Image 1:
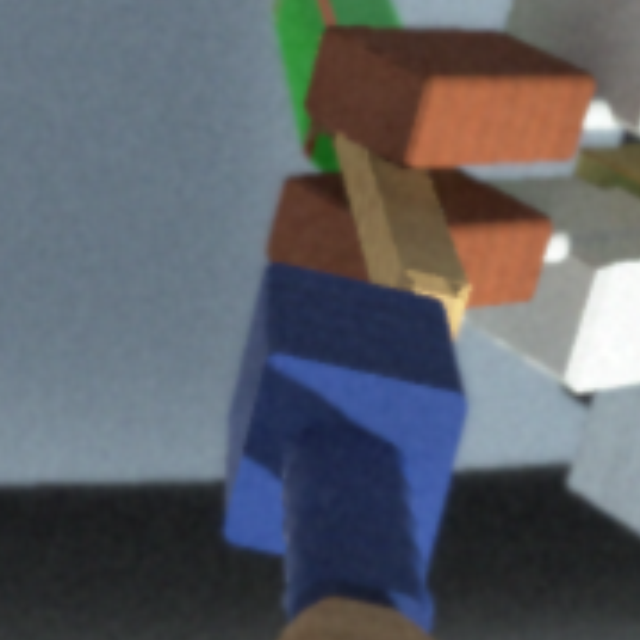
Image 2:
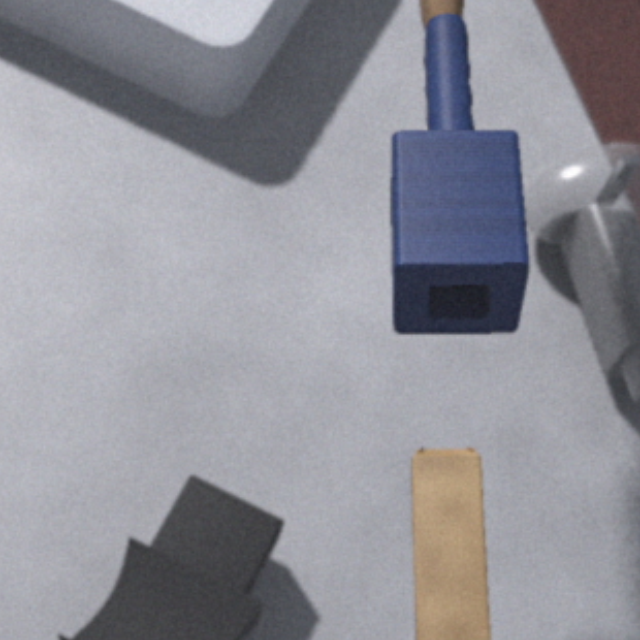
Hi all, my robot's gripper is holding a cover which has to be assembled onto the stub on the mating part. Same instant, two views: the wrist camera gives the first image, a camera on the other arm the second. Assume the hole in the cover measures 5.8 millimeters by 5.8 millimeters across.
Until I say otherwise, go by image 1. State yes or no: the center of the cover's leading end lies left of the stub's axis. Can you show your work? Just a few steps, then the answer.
Leading end at (335, 364), stub at (428, 314)
Gap along the axis ≈ 19.5 mm
Pushed straight on, it lands at (314, 257)
Its miss has a component of 96.6 px left
Scale that way ≈ 13.48 px/mm
Offset = 96.6 / 13.48 = 7.2 mm
Answer: yes
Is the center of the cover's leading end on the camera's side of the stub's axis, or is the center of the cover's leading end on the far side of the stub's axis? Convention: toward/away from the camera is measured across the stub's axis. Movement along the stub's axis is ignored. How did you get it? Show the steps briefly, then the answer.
Image 1: leading end at (335, 364), stub at (428, 314)
Image 2: leading end at (459, 302), stub at (444, 457)
Let g be the gap along the axis, d the offset away from image 1's camera, and s the offset to the right in image 1
s ≈ -7.2 mm
In image 1 it looks 1.3 mm out along the axis: 0.39 g + 0.92 d + 0.05 s = 1.3
In image 2 it looks 14.3 mm out along the axis: 0.92 g + 0.2 d + 0.33 s = 14.3
Solving: g = 19.5 mm, d = -6.5 mm
Answer: camera's side
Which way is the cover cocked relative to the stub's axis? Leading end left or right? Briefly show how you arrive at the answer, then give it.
Leading end at (335, 364)
30 mm back along its center line: (357, 592)
If it were straight, that would be at (382, 598)
The difference has a component of 23.2 px left
At about 19.23 px/mm, that's 23.2 / 19.23 = 1.2 mm
Its rear end leans asin(1.2 / 30) = 2° that way, so its leading end points right
Answer: right
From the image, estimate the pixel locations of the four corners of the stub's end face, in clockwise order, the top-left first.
(407, 279), (466, 292), (450, 349), (391, 335)
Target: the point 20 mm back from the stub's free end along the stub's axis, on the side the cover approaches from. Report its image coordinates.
(466, 431)
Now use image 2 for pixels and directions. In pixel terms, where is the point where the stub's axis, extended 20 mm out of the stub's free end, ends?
(436, 243)
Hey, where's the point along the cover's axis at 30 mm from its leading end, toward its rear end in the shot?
(446, 60)
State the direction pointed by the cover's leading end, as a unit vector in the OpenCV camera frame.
[0.01, 0.87, -0.50]
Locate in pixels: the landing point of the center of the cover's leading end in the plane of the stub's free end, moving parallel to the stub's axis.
(468, 499)
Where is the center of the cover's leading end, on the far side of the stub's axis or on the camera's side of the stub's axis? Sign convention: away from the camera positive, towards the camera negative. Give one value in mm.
9.6
